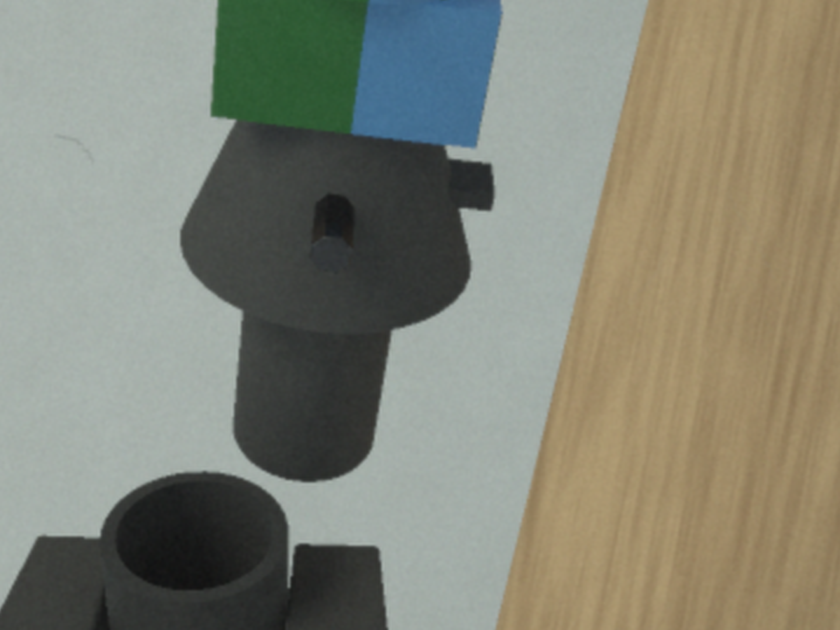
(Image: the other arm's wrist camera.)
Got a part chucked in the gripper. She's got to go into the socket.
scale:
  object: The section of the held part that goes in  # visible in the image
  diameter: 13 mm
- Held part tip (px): (303, 435)
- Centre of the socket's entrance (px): (194, 533)
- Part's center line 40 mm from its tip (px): (354, 31)
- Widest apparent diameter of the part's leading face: 134 px
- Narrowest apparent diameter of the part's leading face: 88 px
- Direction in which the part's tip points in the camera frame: [-0.12, 0.80, 0.58]
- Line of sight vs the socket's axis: 47 deg
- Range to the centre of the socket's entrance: 11.6 cm

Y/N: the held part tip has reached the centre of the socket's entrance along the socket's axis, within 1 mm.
Yes
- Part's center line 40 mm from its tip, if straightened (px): (302, 22)
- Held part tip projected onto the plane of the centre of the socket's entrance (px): (303, 442)

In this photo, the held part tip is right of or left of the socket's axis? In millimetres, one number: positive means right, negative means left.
9.8

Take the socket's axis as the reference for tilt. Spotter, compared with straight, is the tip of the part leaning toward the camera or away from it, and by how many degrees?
Away from the camera, 2°

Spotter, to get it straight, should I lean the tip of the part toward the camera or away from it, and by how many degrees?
Toward the camera, 2°

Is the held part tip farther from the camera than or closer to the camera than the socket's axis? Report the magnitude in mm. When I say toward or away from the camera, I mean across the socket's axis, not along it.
Farther, 11.4 mm

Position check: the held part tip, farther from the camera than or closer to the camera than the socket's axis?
Farther

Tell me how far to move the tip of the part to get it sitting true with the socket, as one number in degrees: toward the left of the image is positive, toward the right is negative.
-5°

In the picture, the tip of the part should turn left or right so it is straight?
right
